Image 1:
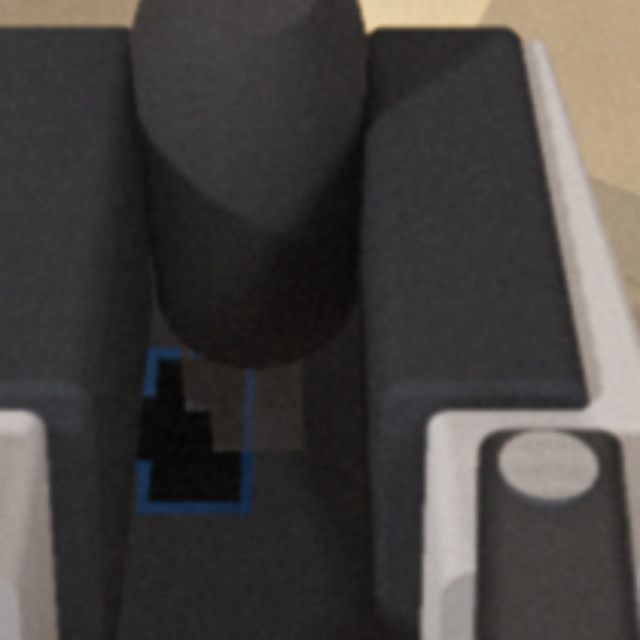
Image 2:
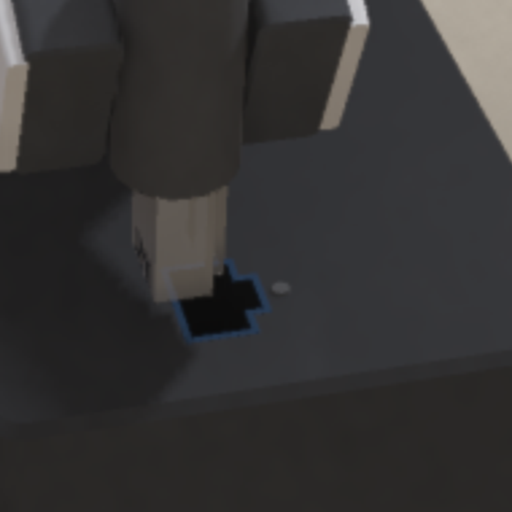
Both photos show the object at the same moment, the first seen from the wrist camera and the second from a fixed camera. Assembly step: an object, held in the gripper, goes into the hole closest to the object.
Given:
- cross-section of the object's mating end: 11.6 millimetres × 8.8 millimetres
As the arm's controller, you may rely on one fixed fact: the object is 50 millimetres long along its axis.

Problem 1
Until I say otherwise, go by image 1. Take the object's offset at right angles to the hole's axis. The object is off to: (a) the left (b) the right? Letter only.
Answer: b
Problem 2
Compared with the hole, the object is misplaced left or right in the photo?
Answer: Right
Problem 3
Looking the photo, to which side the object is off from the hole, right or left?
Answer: Right
